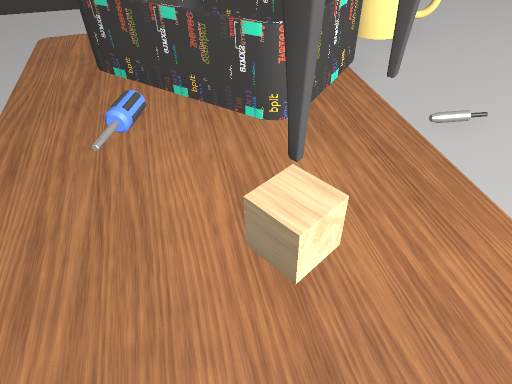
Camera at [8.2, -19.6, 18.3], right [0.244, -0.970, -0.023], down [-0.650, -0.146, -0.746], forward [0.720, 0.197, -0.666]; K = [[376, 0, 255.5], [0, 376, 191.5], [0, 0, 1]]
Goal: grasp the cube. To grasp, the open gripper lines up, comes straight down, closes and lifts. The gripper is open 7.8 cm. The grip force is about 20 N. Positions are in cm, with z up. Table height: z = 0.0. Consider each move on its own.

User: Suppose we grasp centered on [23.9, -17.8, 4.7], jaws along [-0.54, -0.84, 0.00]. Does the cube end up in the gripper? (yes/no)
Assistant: no

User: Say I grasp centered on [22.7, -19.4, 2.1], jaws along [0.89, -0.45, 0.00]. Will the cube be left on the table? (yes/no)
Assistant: no

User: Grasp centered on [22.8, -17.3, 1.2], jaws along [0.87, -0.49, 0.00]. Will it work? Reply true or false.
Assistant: true

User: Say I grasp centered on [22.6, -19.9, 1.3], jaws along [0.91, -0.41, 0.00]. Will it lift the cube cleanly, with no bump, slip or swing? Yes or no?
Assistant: No

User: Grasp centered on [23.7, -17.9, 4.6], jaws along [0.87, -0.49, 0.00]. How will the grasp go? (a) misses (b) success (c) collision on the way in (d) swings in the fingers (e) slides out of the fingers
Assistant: a
